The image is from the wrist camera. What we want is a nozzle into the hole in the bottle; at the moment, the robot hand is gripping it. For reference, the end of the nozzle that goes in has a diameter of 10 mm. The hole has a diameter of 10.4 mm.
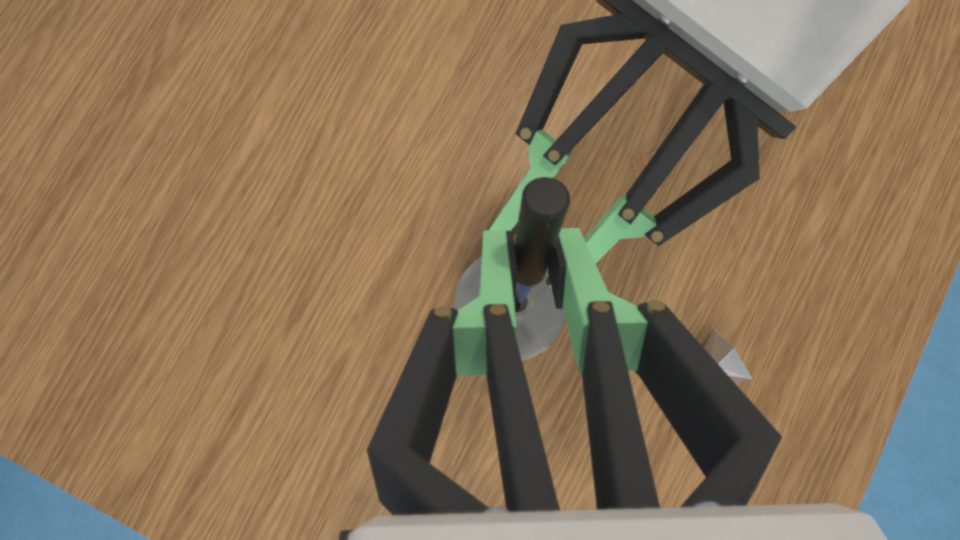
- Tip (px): (520, 300)
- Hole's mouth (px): (516, 301)
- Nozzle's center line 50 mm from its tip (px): (531, 257)
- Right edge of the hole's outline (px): (527, 301)
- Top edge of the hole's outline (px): (516, 289)
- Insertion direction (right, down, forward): [-0.01, 0.12, 0.99]

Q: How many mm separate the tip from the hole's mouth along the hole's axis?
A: Hard to tell when looking along the axis: about 1 to 25 mm. A side view would help.
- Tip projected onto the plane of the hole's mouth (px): (520, 301)

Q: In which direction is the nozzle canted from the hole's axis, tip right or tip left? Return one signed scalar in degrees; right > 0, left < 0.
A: 1

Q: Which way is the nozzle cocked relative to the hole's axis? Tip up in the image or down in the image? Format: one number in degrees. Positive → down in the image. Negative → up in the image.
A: 15

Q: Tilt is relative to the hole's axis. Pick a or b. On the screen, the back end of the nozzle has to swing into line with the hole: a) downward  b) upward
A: a

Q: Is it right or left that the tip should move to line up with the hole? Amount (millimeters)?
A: Left, 1.6 mm
